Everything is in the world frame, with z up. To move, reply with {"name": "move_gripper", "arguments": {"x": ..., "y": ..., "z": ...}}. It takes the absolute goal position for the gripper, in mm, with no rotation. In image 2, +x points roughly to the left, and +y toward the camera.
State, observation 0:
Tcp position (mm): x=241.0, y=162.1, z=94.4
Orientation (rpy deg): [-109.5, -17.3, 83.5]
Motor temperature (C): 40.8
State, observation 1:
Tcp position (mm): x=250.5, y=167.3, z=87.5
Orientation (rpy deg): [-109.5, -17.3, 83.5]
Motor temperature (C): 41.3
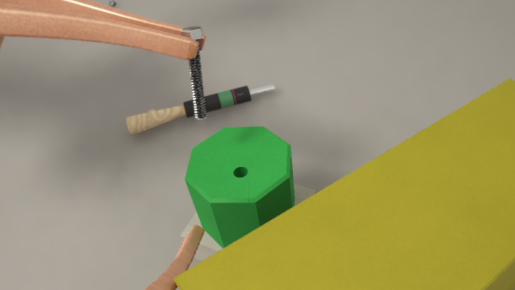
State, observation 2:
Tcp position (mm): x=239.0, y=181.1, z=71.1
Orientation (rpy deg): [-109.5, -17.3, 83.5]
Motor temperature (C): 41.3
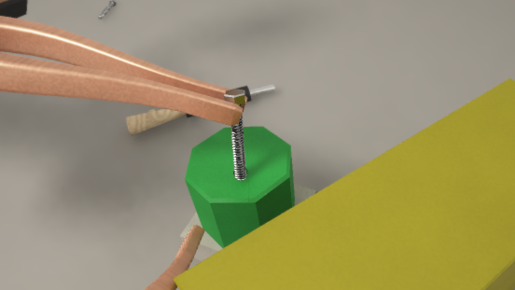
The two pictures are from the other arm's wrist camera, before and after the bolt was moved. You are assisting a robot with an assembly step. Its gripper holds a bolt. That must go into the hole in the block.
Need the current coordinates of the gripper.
x=239.0, y=181.1, z=71.1
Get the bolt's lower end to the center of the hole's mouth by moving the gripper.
{"name": "move_gripper", "arguments": {"x": 239.2, "y": 177.8, "z": 70.4}}
